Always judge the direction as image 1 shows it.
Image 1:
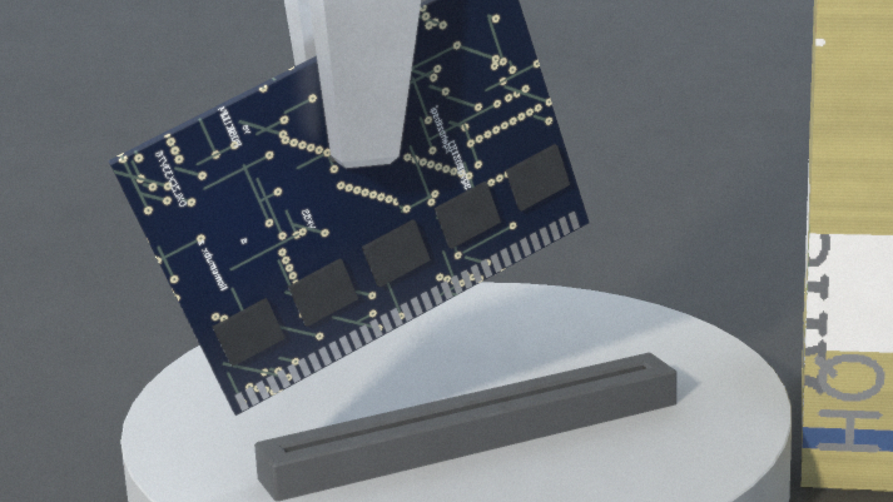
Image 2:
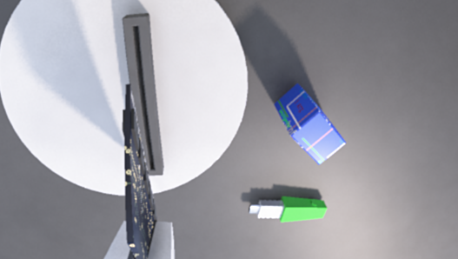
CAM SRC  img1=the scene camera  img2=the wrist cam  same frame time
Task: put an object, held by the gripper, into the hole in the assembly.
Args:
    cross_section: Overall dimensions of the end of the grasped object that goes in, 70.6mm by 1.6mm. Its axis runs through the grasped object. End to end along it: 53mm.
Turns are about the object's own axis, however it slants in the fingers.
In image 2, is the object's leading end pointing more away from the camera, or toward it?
Away
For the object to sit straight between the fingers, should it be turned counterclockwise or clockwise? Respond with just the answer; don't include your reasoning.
Counterclockwise
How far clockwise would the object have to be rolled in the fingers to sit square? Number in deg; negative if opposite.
-2.2
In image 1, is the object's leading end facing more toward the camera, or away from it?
Away
